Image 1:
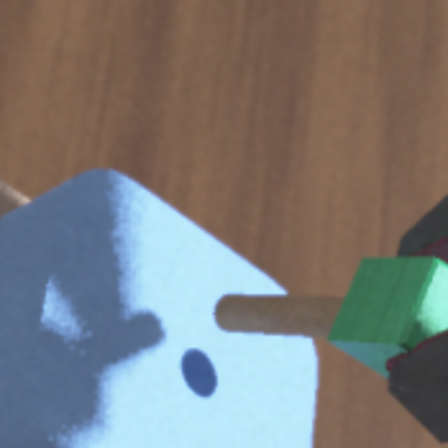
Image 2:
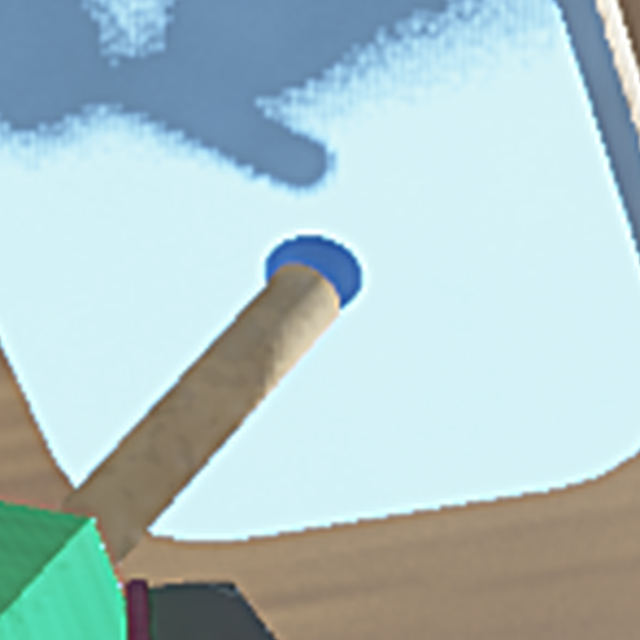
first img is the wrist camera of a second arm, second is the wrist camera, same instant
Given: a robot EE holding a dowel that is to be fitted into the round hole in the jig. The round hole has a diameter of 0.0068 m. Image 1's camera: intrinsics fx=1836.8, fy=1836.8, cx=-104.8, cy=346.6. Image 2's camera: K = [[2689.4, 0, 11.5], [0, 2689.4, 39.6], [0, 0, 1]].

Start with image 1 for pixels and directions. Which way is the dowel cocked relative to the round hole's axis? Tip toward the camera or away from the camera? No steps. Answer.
away
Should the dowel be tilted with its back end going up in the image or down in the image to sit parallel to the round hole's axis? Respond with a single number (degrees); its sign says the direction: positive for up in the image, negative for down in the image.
+15
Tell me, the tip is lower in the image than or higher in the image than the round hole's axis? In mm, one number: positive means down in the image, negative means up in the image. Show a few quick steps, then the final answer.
Tip at (227, 312), round hole at (199, 372)
Gap along the axis ≈ 9.6 mm
Pushed straight in, it lands at (171, 337)
Its miss has a component of 43.6 px up in the image
Scale that way ≈ 7.84 px/mm
Offset = 43.6 / 7.84 = 5.6 mm
Final answer: -5.6
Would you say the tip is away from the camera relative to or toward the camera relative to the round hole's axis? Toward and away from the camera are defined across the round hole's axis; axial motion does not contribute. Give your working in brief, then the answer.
Image 1: tip at (227, 312), round hole at (199, 372)
Image 2: tip at (309, 292), round hole at (313, 275)
Let g be the gap along the axis, d the offset away from image 1's camera, and s the offset downward in image 1
s ≈ -5.6 mm
In image 1 it looks 6.1 mm out along the axis: 0.79 g + 0.62 d + 0.01 s = 6.1
In image 2 it looks -0.1 mm across the axis (right is positive): 0.93 d - 0.38 s = -0.1
Solving: g = 9.7 mm, d = -2.4 mm
Final answer: toward
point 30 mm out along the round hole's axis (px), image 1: (389, 295)
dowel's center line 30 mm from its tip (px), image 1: (386, 320)
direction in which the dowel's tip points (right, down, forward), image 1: [-0.41, -0.04, 0.91]
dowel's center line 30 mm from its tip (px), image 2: (35, 593)
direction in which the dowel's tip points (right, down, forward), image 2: [0.59, -0.51, 0.63]
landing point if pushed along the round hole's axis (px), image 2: (322, 203)
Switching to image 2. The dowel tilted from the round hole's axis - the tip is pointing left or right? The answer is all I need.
right
